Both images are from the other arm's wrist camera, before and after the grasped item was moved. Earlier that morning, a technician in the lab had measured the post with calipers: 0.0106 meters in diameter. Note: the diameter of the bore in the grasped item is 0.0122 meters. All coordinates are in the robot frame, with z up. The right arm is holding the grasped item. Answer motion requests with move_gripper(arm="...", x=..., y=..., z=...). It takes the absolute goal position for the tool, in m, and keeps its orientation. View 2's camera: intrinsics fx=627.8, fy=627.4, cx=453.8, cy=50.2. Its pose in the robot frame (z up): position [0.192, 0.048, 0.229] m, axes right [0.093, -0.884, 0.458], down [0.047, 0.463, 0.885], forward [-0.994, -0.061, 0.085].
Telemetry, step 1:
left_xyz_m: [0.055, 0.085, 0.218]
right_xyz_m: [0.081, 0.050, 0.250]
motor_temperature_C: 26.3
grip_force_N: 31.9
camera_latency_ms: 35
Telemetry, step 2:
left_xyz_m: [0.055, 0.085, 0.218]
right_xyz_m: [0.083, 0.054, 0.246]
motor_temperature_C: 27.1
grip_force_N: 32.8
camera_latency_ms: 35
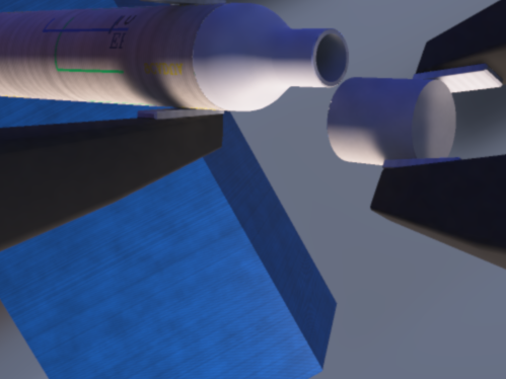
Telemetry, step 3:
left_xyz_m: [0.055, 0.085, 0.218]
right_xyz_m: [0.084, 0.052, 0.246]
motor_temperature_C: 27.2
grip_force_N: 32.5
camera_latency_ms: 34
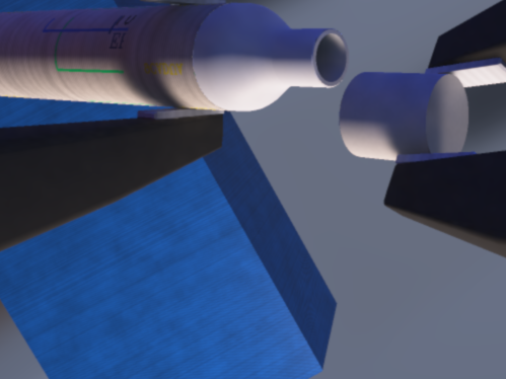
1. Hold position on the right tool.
move_gripper(arm="right", x=0.084, y=0.052, z=0.246)
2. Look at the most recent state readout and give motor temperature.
27.2 C
